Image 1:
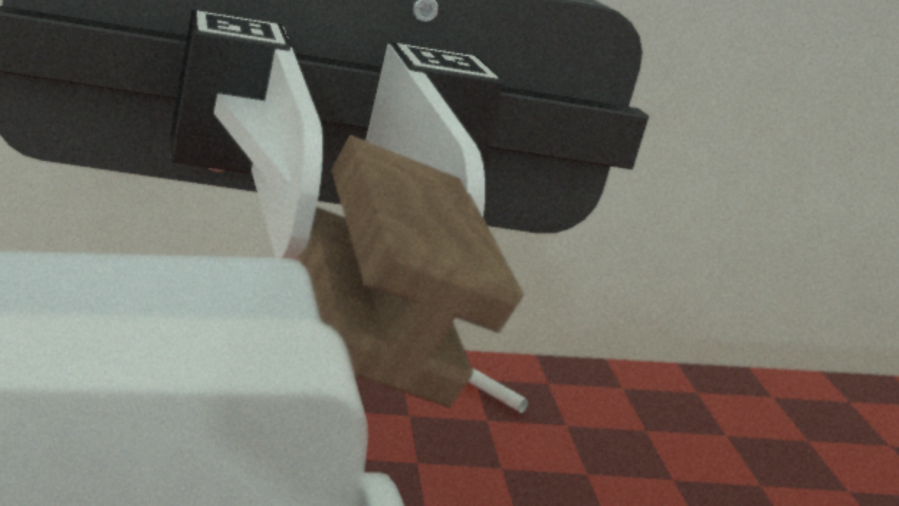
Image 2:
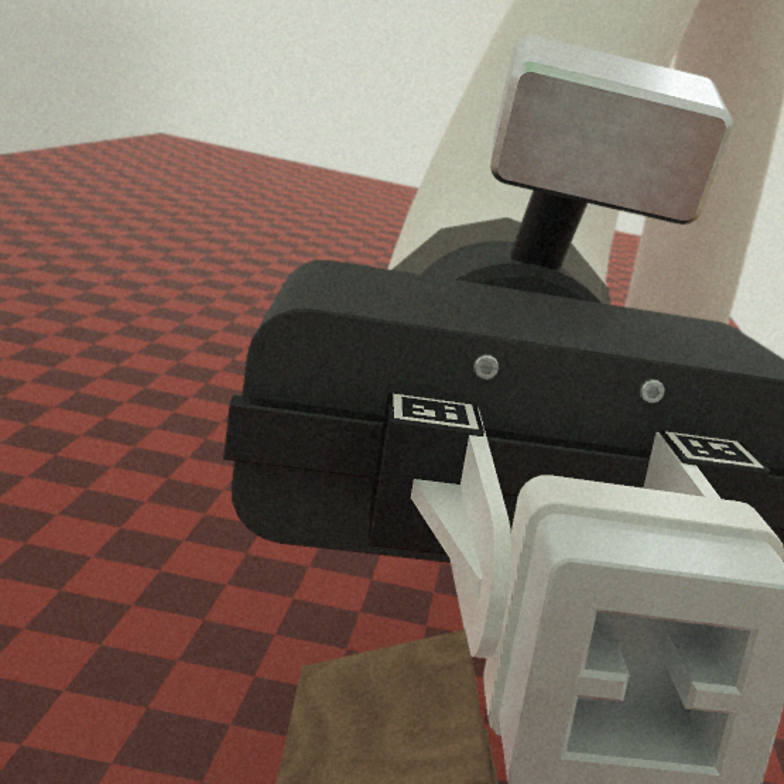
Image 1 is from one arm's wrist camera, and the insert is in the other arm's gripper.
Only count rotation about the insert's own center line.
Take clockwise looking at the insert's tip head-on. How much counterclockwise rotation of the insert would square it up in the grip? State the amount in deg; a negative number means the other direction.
14
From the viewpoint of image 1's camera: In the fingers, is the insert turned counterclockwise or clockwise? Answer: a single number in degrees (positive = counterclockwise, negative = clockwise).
-14
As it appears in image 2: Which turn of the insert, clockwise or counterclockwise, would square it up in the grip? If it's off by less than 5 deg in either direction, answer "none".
clockwise
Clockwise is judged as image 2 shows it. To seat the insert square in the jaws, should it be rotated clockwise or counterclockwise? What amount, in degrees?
clockwise, 14 deg
